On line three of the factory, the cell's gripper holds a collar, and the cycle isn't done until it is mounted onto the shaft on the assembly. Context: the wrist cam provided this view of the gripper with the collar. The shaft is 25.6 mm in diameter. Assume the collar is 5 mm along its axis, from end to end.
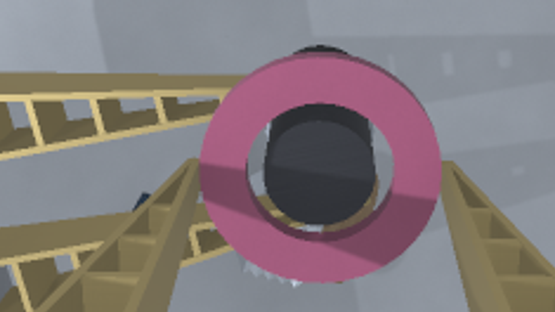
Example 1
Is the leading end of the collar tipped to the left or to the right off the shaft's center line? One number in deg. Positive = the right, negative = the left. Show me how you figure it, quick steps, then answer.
Leading end at (320, 165)
10 mm back along its center line: (320, 183)
If it were straight, that would be at (320, 183)
The difference has a component of 0.0 px to the left
At about 4.64 px/mm, that's 0.0 / 4.64 = 0.0 mm
Its back end leans asin(0.0 / 10) = 0° that way
Final answer: 0
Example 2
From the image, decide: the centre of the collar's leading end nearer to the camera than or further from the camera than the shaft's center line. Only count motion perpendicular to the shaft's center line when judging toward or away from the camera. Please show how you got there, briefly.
Leading end at (320, 165), shaft at (319, 174)
Gap along the axis ≈ 0.6 mm
Pushed straight on, it lands at (320, 164)
Its miss has a component of 9.8 px nearer to the camera
Scale that way ≈ 4.11 px/mm
Offset = 9.8 / 4.11 = 2.4 mm
Final answer: nearer
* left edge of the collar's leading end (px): (202, 164)
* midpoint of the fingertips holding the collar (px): (320, 173)
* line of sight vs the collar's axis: 22 degrees
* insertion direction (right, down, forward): [-0.01, -0.27, 0.96]
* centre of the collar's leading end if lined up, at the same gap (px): (319, 175)
